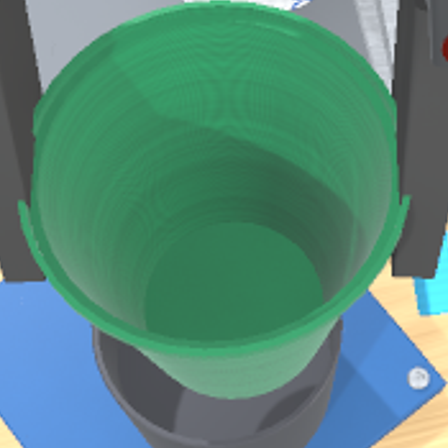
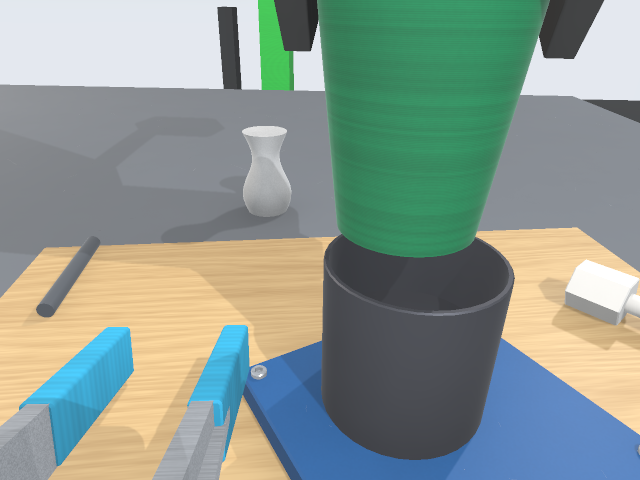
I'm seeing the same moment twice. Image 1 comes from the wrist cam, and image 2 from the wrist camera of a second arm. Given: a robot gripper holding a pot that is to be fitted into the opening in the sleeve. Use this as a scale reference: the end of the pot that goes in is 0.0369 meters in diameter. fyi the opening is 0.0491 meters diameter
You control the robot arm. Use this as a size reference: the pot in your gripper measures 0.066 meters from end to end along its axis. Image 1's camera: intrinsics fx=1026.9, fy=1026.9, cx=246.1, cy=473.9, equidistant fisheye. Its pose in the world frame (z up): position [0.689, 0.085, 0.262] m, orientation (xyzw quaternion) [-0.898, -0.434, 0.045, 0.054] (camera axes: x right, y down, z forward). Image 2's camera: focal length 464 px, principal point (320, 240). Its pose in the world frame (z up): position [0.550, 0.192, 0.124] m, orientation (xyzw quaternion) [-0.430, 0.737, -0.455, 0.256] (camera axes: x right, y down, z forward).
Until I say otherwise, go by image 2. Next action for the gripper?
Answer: It's lined up and straight, so slide it straight in.
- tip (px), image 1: (233, 306)
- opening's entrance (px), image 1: (215, 322)
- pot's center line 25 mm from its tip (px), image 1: (227, 263)
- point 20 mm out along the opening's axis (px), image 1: (209, 292)
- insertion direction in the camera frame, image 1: [0.03, 0.14, 0.99]
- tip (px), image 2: (404, 224)
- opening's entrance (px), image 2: (416, 259)
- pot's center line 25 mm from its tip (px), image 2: (414, 132)
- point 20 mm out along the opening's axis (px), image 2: (424, 192)
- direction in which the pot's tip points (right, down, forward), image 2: [-0.01, 0.89, 0.45]
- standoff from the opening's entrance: 11 mm
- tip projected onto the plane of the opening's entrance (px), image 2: (401, 258)
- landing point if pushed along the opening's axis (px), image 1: (236, 321)
